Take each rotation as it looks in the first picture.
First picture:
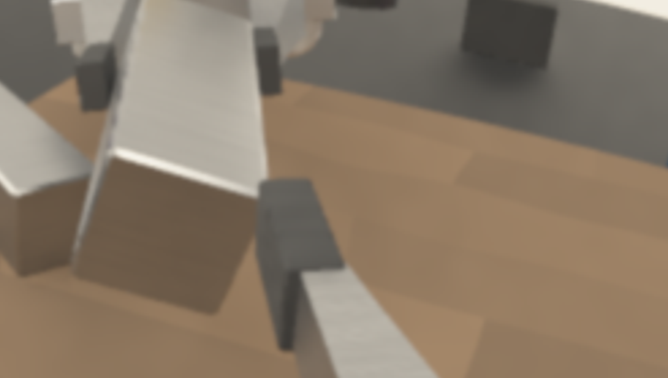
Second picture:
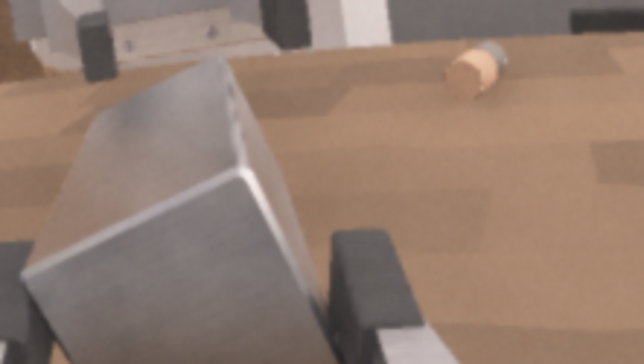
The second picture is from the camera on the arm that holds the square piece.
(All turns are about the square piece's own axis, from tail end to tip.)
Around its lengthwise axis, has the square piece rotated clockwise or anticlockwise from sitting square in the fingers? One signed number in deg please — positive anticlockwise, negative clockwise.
-25
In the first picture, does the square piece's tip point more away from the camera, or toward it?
Toward
